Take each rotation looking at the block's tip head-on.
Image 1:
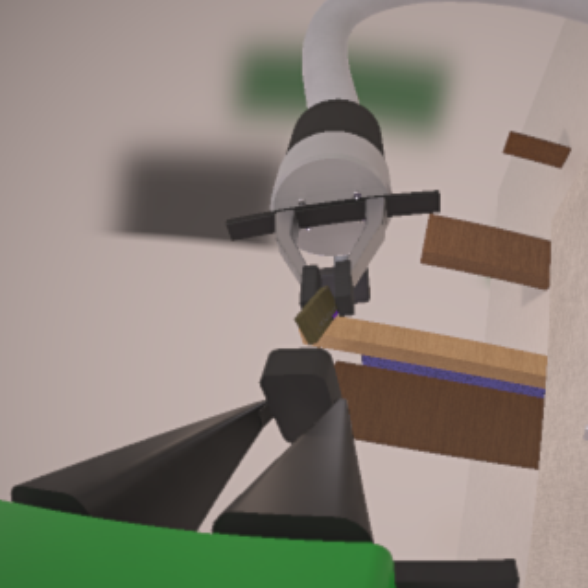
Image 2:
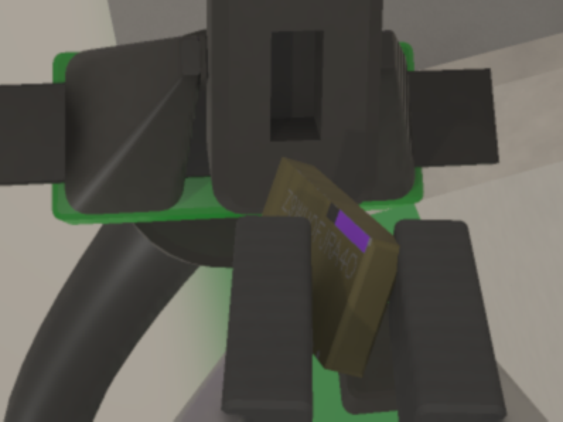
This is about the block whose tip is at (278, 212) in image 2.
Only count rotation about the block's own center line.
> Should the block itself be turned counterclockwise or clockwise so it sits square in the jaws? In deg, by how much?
Clockwise, 19°
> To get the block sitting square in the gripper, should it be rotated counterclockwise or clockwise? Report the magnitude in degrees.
Clockwise, 19°
